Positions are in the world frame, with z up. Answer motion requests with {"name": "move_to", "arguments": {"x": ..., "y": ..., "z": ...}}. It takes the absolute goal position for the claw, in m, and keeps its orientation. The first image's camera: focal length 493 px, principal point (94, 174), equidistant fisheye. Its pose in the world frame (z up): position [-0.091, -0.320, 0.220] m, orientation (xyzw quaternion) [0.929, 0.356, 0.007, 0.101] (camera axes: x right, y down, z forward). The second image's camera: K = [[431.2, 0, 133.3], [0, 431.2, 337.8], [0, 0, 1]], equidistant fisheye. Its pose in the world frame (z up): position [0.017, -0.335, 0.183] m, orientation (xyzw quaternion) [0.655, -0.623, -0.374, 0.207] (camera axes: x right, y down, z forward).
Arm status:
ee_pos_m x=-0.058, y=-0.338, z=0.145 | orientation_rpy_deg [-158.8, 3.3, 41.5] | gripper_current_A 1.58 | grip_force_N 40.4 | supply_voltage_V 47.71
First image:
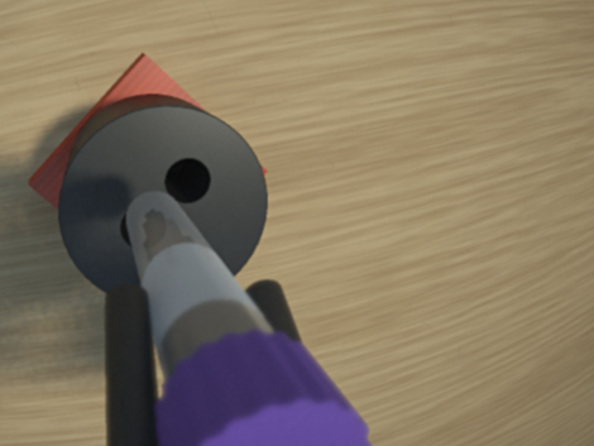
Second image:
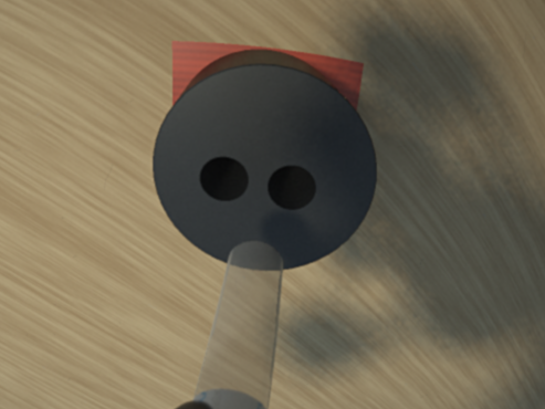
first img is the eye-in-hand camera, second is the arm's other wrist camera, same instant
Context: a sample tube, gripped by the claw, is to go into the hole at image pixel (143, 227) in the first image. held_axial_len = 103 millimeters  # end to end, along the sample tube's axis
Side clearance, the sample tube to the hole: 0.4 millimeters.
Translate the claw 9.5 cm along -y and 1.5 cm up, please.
{"name": "move_to", "arguments": {"x": -0.058, "y": -0.433, "z": 0.160}}
